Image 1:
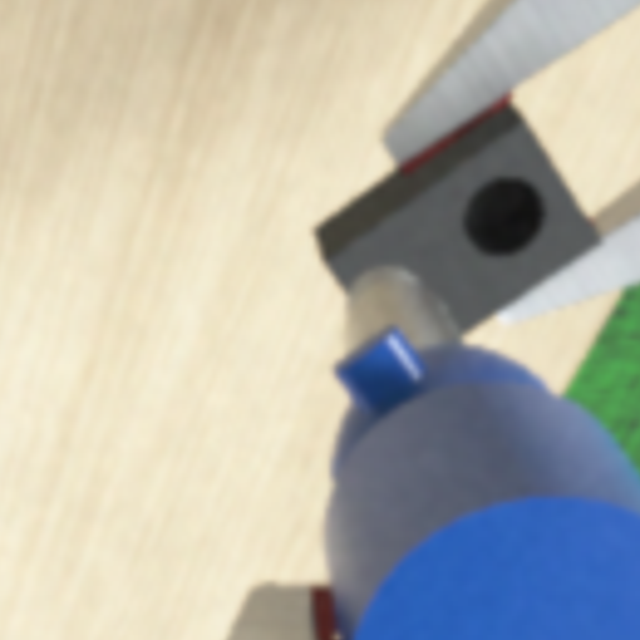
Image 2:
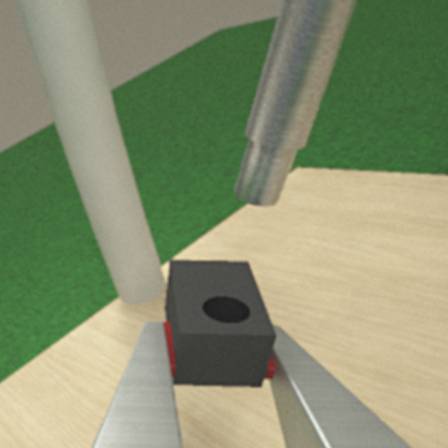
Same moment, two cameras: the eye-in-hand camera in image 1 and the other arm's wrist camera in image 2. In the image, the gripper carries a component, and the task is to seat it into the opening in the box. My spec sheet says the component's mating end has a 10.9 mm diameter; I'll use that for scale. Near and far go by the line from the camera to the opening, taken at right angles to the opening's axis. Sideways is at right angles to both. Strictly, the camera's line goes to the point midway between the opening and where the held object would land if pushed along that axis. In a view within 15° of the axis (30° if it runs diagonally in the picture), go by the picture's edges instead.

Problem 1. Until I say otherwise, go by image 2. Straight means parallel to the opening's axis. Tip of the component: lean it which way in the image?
Right
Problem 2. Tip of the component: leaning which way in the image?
Left
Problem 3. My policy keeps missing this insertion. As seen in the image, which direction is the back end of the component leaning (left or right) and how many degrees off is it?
Right, 6 degrees
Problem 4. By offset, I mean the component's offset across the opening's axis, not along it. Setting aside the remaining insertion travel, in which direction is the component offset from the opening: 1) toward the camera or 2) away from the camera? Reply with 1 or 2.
2
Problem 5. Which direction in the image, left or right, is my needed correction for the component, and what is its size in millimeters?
Left, 1.6 mm
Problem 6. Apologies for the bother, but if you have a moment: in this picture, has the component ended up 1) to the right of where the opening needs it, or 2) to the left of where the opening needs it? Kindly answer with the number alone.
1
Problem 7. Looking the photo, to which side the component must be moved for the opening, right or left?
Left
